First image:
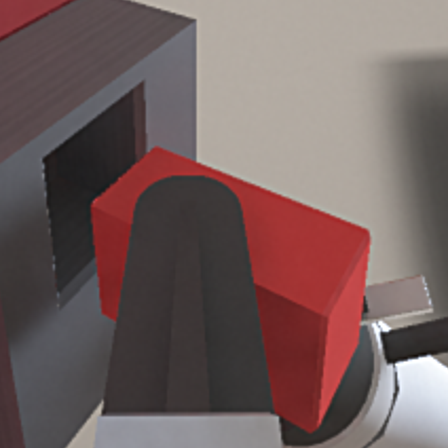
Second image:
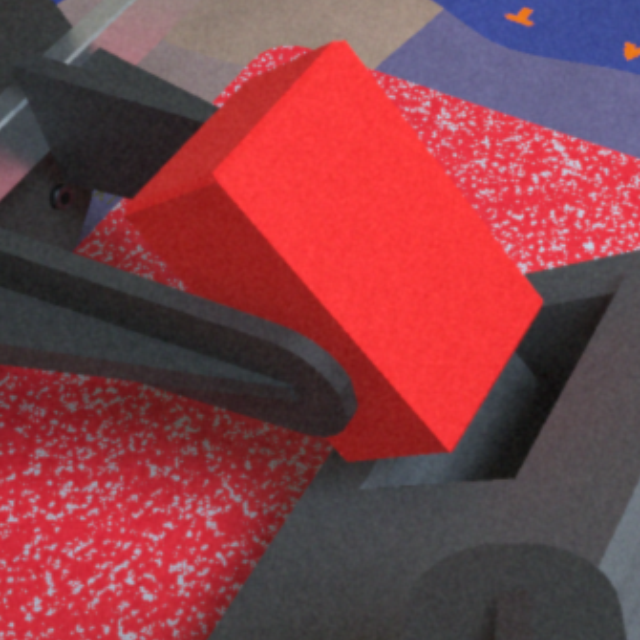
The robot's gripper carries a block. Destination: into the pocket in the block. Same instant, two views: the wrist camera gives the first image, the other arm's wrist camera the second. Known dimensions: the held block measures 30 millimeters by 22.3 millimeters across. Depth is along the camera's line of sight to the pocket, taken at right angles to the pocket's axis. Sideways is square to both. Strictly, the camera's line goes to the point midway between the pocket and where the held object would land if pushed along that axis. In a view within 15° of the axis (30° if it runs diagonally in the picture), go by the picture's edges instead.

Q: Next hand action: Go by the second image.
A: Move the block 5.5 mm to the right and 3.6 mm further from the camera. Then slide it straight in.
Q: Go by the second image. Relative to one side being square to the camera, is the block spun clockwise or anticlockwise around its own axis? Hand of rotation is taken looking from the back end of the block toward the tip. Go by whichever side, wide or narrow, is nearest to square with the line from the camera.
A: anticlockwise
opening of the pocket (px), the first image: (103, 192)
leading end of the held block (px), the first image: (125, 226)
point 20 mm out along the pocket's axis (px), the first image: (179, 228)
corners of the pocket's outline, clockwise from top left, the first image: (49, 161), (139, 90), (144, 216), (64, 298)
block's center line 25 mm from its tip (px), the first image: (224, 274)
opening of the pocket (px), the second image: (493, 380)
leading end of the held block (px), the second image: (449, 385)
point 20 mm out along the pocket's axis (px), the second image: (416, 288)
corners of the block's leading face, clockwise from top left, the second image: (446, 327), (539, 310), (452, 452), (358, 460)
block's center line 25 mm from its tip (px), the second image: (347, 262)
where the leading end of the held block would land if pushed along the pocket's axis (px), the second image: (473, 412)
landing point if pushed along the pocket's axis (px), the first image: (103, 216)
